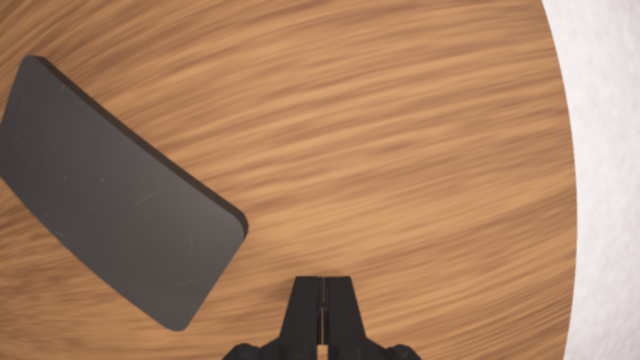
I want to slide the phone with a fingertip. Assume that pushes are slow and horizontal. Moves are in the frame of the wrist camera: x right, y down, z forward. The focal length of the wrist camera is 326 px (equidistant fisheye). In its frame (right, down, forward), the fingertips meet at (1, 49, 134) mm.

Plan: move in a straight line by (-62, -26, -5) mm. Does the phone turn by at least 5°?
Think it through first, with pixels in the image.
The push goes from (323, 293) to (178, 231).
In the image, it goes mostly left.
The center of mass is at (88, 189).
The push's line passes through the center of mass.
Pushing left, through the center of mass, slides it with almost no turn.
Answer: No

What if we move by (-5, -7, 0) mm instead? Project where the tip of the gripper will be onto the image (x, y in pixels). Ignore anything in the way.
(310, 277)
